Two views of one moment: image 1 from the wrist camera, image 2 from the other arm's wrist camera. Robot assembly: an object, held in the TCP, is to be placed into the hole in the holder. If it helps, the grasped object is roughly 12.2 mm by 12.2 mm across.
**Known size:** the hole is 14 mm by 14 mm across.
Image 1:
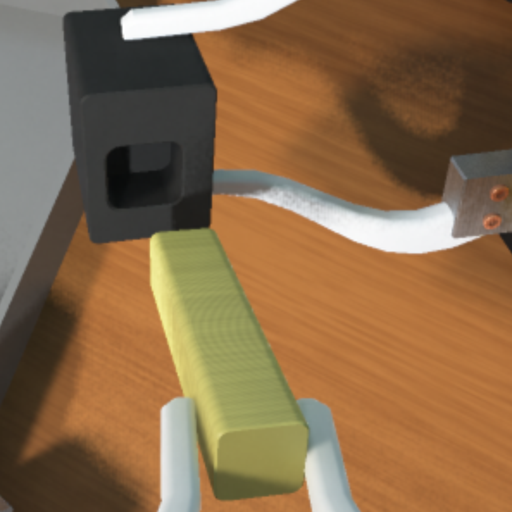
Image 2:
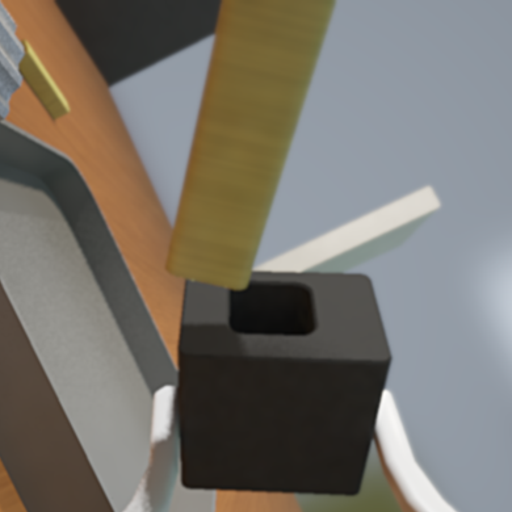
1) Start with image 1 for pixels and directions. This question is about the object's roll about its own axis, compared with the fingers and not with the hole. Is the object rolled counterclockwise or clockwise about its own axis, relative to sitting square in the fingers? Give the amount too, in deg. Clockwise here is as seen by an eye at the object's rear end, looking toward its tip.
1° counterclockwise

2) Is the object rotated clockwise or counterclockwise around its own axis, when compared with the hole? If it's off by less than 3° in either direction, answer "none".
none

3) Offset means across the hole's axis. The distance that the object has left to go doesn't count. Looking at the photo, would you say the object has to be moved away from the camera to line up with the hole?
No

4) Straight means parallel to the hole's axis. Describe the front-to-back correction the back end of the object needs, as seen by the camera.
Leaning away from the camera

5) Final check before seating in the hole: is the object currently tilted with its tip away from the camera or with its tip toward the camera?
It is tilted with its tip 12° away from the camera.
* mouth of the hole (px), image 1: (145, 177)
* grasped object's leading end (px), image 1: (183, 259)
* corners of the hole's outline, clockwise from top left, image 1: (106, 149), (183, 141), (182, 204), (109, 211)
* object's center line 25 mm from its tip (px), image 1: (212, 334)
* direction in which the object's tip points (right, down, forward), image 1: [-0.16, -0.49, 0.86]
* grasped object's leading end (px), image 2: (207, 261)
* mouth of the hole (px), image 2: (271, 306)
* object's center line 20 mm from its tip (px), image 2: (240, 136)
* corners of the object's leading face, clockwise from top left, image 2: (172, 231), (248, 248), (246, 293), (162, 274)
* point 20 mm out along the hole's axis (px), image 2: (280, 199)
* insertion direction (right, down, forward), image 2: [0.00, 0.79, 0.62]
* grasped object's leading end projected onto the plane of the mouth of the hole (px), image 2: (207, 323)
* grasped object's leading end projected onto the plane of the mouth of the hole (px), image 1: (171, 219)

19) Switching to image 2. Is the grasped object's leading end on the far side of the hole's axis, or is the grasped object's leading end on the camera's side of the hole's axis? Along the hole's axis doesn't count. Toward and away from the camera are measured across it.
camera's side
